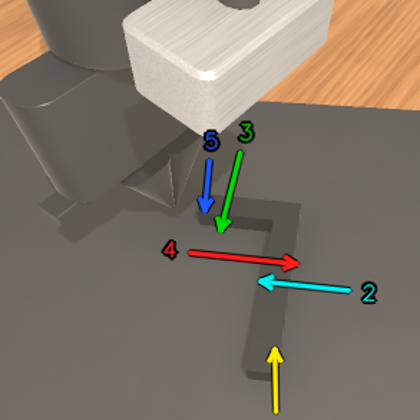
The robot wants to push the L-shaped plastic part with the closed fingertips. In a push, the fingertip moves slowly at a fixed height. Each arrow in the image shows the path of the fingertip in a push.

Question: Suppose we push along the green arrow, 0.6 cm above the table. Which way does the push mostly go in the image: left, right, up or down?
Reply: down

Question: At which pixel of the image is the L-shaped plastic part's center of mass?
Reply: (265, 261)

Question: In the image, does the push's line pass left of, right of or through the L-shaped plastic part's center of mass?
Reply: Left of it

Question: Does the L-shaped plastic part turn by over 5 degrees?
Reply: Yes.
